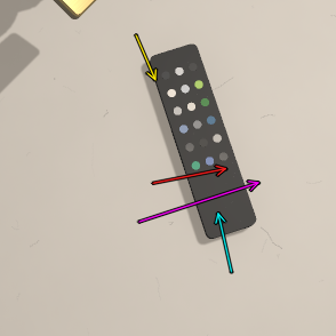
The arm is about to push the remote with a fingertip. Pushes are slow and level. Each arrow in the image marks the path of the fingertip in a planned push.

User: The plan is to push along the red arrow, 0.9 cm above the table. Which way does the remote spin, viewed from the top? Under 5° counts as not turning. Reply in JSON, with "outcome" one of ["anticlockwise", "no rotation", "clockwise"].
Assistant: {"outcome": "anticlockwise"}
